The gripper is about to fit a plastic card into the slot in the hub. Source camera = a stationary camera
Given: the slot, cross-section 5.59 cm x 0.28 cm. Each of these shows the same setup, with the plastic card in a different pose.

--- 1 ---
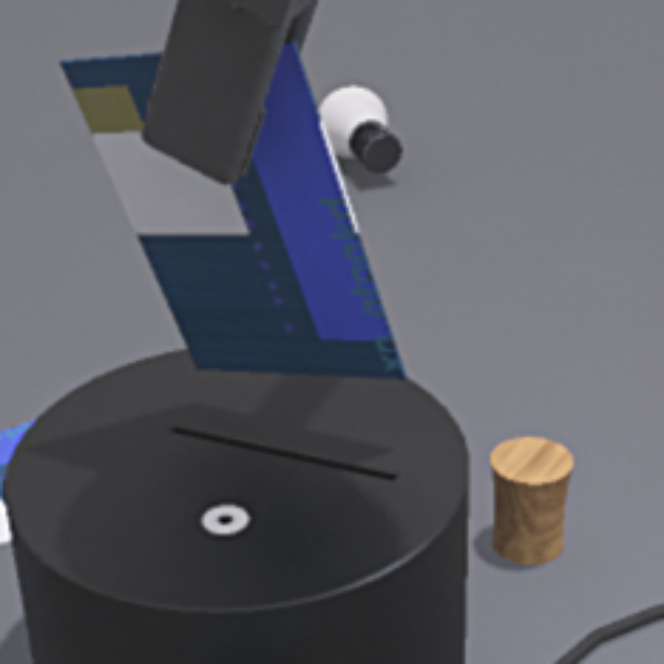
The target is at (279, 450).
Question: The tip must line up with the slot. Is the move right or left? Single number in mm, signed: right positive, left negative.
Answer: -5

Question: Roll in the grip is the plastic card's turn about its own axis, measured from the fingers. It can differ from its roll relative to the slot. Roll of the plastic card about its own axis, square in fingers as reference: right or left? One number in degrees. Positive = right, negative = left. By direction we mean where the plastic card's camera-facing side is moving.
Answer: -0.9

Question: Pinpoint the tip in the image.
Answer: (298, 373)

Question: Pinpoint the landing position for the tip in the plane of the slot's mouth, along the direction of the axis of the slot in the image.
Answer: (300, 423)

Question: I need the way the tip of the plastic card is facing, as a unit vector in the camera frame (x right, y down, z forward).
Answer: [0.33, 0.72, 0.61]

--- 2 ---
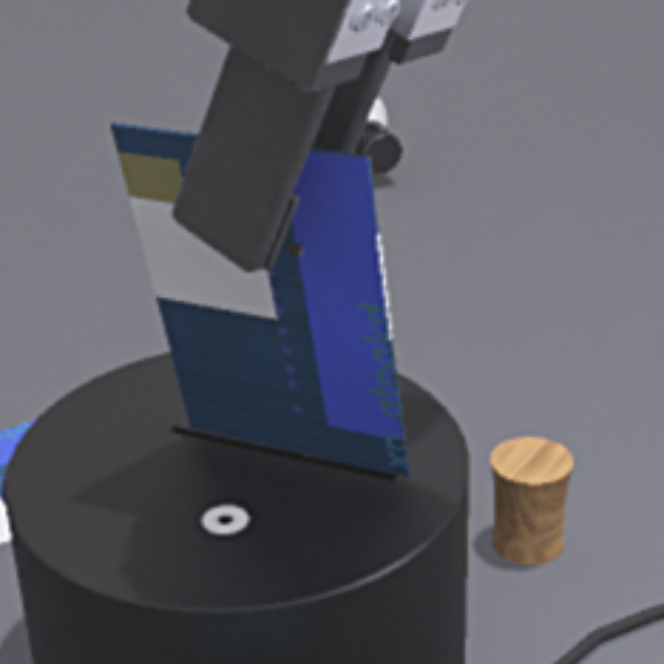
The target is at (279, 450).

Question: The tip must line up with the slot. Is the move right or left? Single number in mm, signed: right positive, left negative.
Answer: -4

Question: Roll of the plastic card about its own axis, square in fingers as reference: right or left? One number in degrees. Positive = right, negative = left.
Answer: 9.4

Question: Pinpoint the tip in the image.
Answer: (296, 450)

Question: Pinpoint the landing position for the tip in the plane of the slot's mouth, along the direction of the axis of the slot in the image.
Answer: (296, 456)

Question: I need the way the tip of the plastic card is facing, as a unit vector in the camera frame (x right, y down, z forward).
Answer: [0.19, 0.70, 0.69]

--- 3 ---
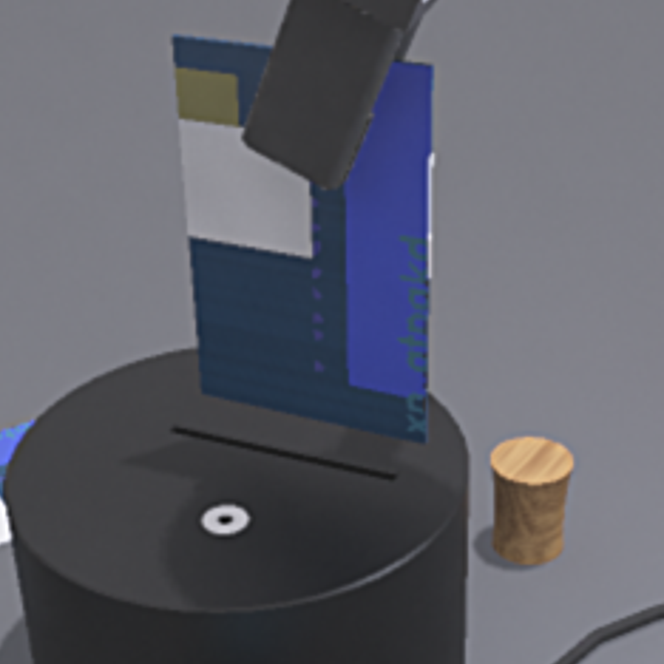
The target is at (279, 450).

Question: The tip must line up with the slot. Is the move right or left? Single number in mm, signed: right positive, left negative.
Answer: -7

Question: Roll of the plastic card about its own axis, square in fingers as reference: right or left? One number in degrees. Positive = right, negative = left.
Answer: 0.0

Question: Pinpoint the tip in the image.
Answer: (310, 418)

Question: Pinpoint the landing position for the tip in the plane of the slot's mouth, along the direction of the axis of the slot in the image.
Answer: (312, 458)

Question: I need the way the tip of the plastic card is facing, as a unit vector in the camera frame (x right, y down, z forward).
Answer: [0.08, 0.82, 0.57]

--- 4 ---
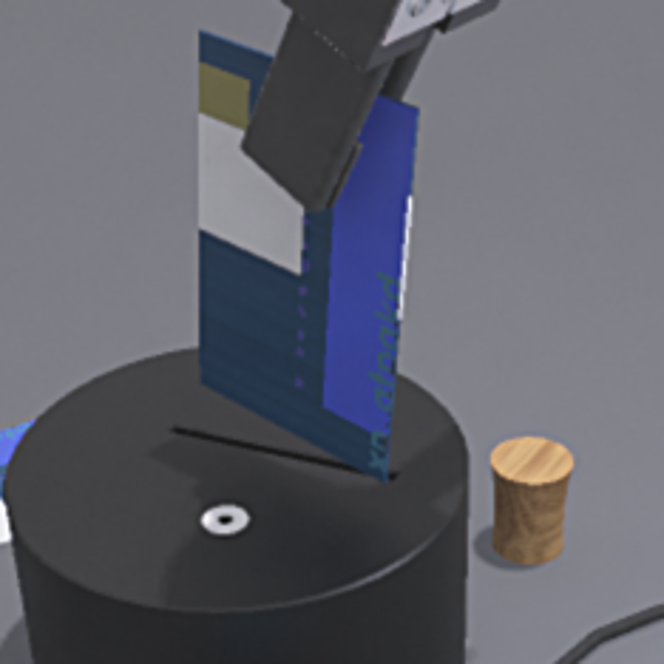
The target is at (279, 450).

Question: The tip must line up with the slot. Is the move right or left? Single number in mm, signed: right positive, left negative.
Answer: -2

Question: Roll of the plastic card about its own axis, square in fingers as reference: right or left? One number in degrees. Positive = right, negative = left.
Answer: 0.0

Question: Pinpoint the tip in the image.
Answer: (288, 431)

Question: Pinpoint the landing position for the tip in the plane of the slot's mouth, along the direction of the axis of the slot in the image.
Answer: (290, 464)

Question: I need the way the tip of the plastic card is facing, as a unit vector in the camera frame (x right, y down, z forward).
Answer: [0.01, 0.81, 0.59]

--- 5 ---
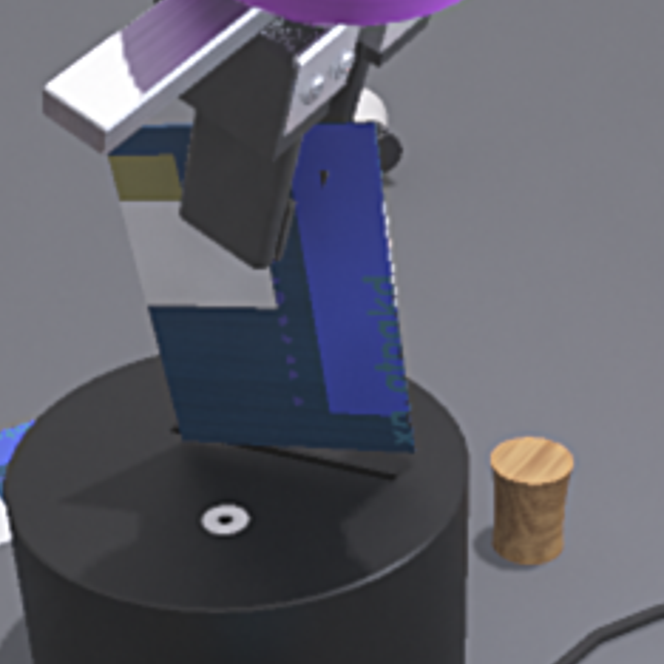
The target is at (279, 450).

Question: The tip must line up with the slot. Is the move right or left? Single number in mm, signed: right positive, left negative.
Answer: -4

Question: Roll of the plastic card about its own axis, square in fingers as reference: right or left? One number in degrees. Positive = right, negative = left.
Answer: 24.6

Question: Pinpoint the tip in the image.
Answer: (296, 446)

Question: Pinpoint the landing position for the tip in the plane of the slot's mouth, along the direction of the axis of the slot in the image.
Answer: (296, 454)

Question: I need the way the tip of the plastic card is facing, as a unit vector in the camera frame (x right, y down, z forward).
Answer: [0.19, 0.73, 0.66]

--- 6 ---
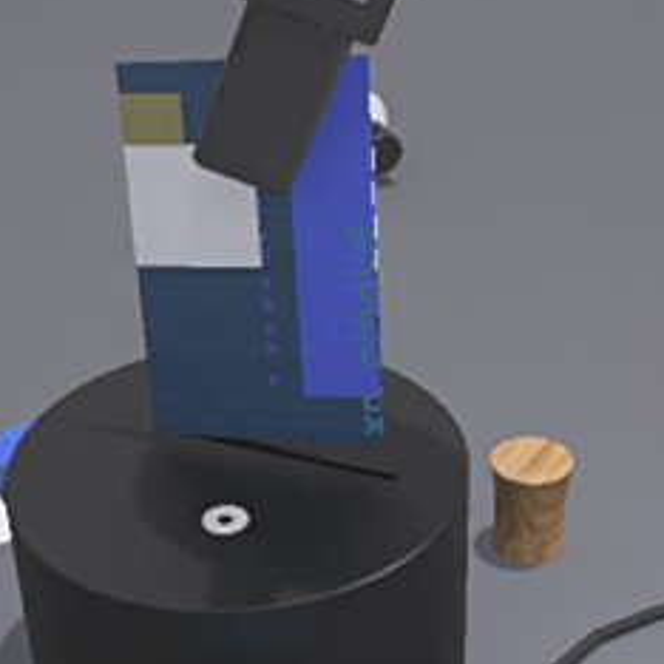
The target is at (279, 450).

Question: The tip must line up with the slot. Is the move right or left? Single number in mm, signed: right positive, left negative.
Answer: 3

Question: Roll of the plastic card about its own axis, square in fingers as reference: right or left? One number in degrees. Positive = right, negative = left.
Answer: -6.9

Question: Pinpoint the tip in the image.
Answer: (266, 439)

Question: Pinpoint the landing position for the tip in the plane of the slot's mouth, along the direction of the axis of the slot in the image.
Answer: (267, 452)

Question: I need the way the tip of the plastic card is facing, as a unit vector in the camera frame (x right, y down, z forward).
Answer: [0.09, 0.91, 0.40]

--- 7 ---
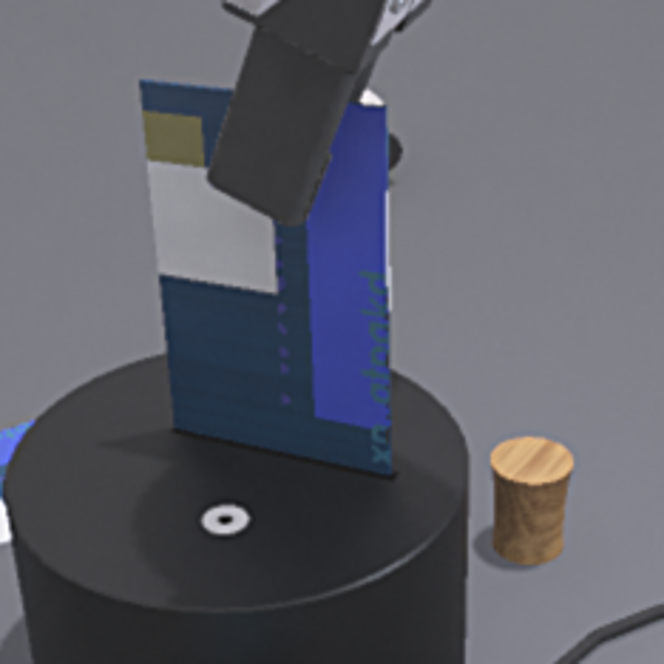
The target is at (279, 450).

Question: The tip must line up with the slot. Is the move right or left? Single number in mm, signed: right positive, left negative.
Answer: 0

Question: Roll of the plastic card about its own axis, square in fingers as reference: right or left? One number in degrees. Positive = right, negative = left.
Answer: 0.0

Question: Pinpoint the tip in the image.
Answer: (279, 450)

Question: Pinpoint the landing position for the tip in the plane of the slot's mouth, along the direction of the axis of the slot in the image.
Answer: (279, 450)

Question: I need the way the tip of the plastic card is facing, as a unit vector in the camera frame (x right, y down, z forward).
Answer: [0.08, 0.84, 0.54]

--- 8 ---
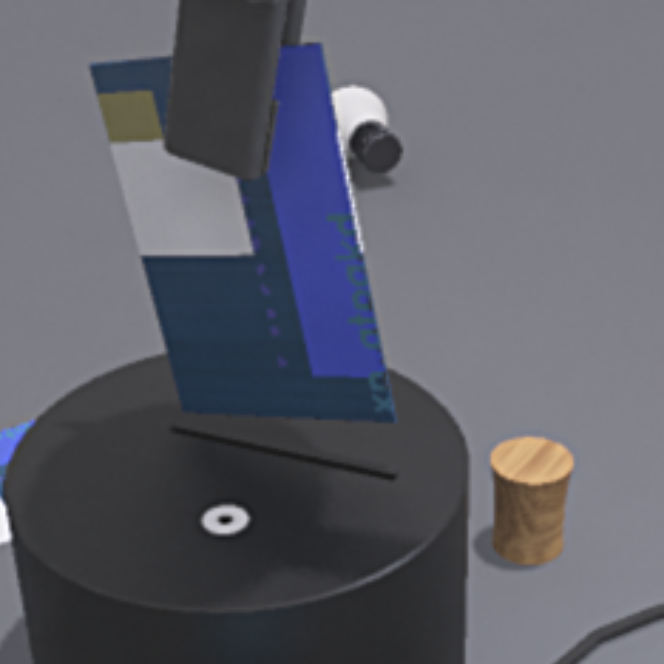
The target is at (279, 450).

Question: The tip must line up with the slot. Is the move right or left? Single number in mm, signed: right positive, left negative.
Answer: -2

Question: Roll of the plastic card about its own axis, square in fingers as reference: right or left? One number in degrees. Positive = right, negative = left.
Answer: 0.2

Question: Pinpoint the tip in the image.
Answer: (285, 417)

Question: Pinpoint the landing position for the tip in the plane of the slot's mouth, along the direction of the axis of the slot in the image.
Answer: (287, 441)

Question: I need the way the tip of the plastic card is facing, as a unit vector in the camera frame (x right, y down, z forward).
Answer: [0.23, 0.86, 0.46]
